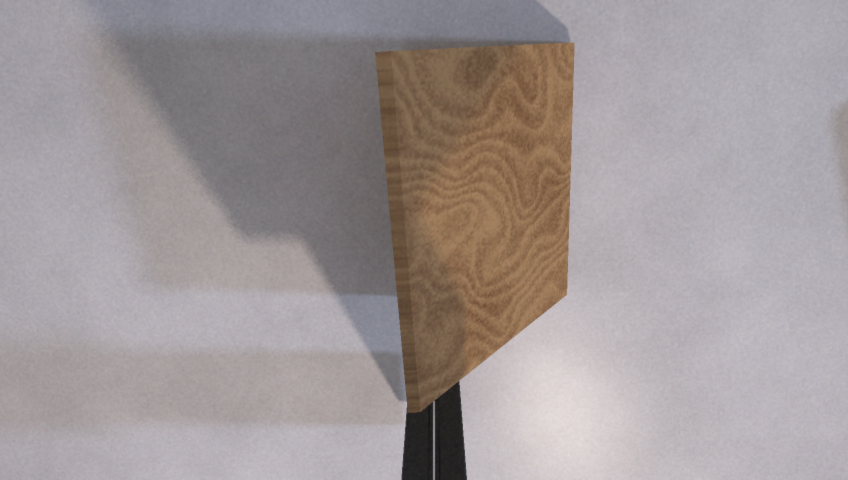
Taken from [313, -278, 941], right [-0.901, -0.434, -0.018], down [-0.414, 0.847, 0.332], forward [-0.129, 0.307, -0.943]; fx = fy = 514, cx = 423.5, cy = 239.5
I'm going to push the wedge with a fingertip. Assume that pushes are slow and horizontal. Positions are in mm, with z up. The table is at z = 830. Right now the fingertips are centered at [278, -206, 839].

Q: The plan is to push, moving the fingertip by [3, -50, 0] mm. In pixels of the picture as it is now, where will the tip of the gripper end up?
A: [527, 227]

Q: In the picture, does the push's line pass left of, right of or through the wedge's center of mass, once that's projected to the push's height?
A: Right of it

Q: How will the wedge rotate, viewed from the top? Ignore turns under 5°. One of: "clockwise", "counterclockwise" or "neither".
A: counterclockwise

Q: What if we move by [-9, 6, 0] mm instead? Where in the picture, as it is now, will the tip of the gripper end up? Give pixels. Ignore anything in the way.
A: [455, 443]

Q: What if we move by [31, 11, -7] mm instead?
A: [305, 381]
